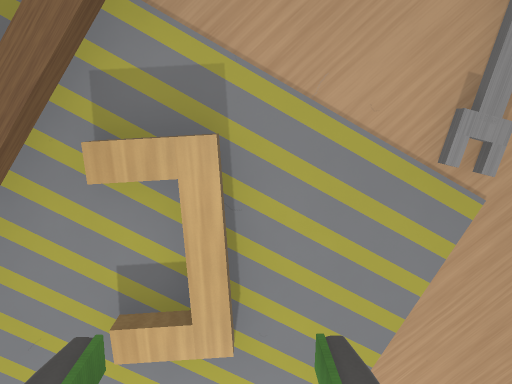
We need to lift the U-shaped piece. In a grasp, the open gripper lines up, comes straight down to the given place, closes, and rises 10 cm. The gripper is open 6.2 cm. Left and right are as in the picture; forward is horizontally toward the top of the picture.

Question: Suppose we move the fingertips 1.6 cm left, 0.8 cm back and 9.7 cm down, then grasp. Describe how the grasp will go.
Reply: The fingers miss it, and close on air.

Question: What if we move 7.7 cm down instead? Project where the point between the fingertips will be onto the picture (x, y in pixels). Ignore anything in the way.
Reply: [225, 255]

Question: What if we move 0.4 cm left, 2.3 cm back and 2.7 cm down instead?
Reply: [208, 362]

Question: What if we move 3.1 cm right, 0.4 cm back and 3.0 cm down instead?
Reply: [299, 310]
